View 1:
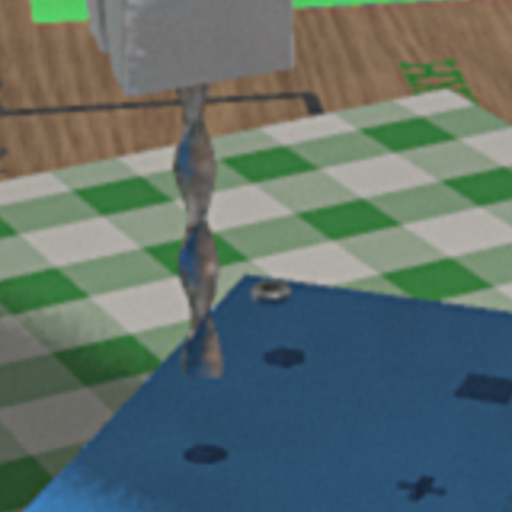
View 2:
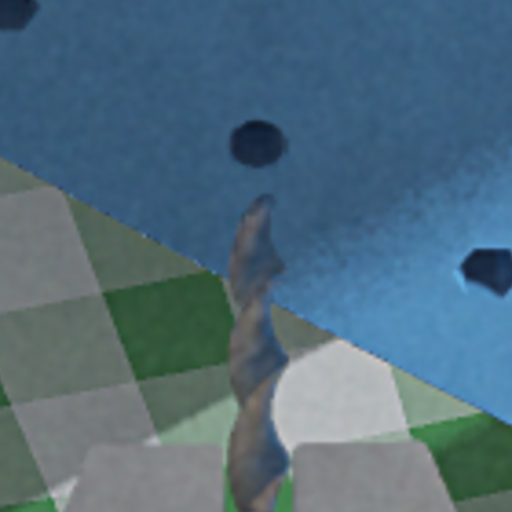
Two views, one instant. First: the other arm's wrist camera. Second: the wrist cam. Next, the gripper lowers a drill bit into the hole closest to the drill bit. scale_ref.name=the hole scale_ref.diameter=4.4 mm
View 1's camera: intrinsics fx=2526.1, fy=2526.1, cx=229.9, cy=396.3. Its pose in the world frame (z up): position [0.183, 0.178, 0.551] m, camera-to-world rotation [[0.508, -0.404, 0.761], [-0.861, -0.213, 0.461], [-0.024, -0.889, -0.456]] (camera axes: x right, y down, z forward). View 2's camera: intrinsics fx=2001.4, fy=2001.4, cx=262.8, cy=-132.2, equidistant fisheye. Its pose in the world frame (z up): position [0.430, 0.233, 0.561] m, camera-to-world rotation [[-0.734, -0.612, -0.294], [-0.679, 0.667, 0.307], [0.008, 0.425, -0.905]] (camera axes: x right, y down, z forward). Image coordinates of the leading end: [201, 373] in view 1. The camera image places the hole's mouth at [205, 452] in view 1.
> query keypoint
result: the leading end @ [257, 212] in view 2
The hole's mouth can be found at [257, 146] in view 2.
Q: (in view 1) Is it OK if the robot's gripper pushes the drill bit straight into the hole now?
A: Yes. It's lined up and straight, so guide it straight in.
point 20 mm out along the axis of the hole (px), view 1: [199, 269]
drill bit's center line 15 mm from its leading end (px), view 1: [196, 232]
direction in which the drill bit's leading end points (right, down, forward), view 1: [0.03, 0.89, 0.45]
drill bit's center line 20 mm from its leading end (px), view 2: [258, 387]
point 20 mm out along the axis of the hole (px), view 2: [258, 304]
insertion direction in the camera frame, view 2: [-0.01, -0.43, 0.91]
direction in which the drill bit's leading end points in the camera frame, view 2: [-0.01, -0.43, 0.90]
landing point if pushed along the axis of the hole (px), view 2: [256, 147]
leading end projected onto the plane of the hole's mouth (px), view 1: [204, 452]
